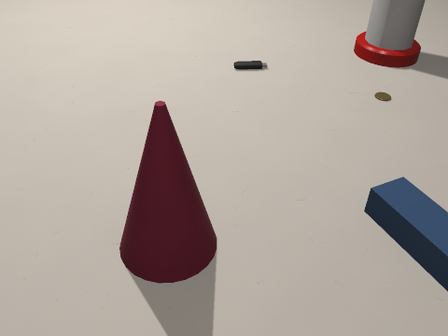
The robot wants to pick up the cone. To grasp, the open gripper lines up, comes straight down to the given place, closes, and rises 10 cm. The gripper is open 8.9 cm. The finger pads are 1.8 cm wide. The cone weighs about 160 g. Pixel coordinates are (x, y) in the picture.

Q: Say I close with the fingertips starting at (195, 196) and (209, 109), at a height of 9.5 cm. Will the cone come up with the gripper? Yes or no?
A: No
